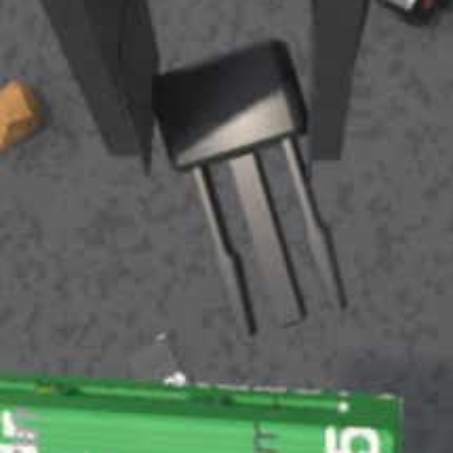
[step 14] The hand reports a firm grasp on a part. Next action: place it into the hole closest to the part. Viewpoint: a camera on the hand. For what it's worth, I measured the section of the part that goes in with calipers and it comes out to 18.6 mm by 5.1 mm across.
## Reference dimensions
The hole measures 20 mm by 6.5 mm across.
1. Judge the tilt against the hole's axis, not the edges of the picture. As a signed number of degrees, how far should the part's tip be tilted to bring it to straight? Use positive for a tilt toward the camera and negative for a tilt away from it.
-3°
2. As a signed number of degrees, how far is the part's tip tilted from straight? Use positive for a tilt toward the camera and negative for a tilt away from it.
+3°
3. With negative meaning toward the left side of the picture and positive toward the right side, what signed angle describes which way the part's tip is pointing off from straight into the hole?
+18°
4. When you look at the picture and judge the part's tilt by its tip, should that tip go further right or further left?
The tip should go further left.
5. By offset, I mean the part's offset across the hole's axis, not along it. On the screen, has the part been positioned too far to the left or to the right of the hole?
It has been positioned too far to the right.
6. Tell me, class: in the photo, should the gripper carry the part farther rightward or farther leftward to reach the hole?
It should carry it farther leftward.
